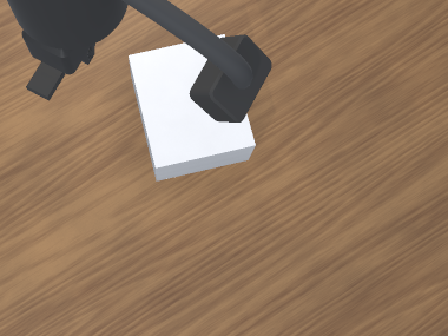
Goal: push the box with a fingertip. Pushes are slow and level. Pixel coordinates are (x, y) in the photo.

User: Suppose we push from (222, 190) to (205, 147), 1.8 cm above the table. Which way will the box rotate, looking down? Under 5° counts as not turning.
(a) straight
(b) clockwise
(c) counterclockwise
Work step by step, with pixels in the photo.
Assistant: In the photo, it goes mostly up.
The center of mass is at (189, 109).
The push's line passes through the center of mass.
Pushing up, through the center of mass, slides it with almost no turn.
Answer: a
